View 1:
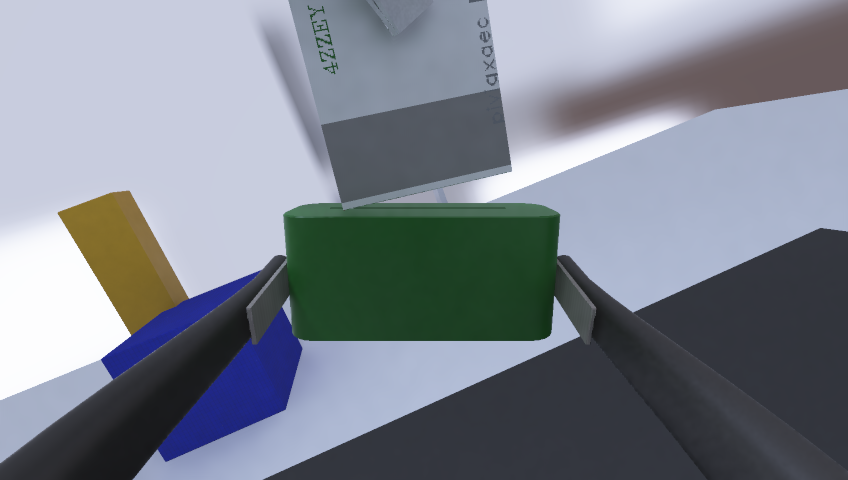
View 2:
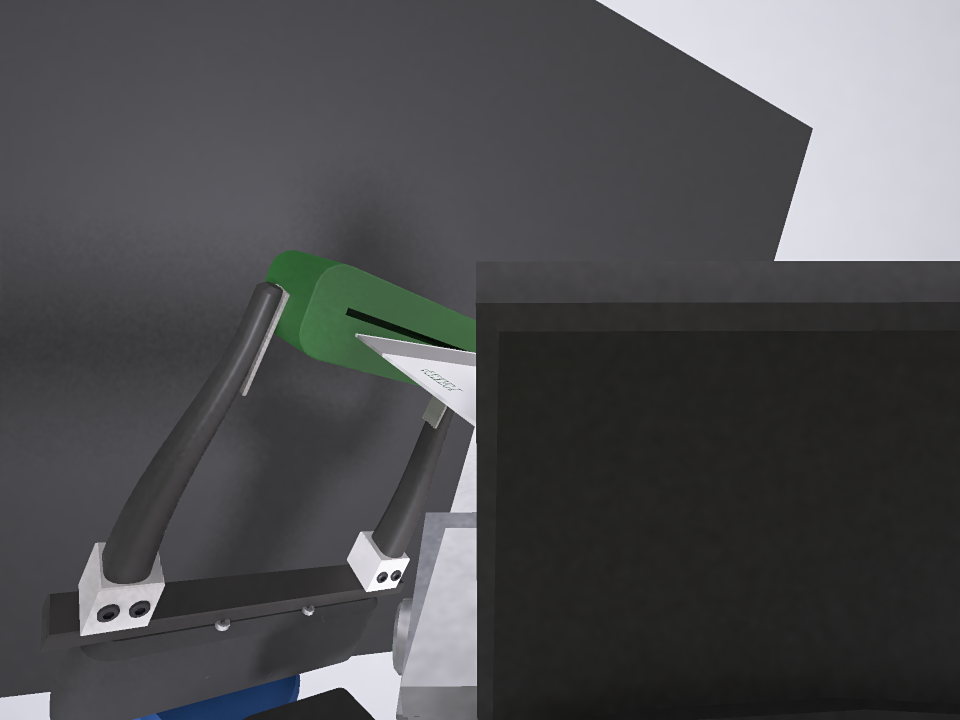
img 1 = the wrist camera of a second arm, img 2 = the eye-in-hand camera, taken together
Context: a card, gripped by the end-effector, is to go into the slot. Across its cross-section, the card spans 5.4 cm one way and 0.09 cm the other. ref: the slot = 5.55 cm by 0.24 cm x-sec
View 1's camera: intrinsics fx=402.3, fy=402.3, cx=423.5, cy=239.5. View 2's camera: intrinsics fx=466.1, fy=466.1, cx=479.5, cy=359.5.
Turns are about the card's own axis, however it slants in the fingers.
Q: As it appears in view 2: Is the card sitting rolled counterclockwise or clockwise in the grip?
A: clockwise
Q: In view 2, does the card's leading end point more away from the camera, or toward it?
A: away
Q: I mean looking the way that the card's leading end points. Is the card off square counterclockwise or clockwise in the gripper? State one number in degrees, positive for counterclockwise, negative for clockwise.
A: -19
